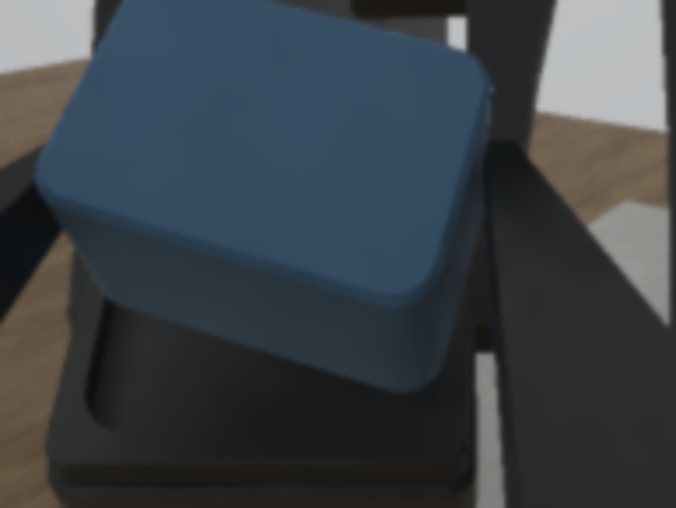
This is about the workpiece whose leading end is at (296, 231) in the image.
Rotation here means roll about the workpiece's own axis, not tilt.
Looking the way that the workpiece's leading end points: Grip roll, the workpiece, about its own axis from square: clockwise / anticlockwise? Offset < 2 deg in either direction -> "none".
Clockwise

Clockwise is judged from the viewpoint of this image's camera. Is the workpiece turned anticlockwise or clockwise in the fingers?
Clockwise

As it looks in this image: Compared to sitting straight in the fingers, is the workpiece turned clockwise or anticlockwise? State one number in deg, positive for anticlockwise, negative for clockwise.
-16

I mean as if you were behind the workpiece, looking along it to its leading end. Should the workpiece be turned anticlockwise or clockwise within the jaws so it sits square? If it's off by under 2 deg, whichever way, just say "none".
Anticlockwise
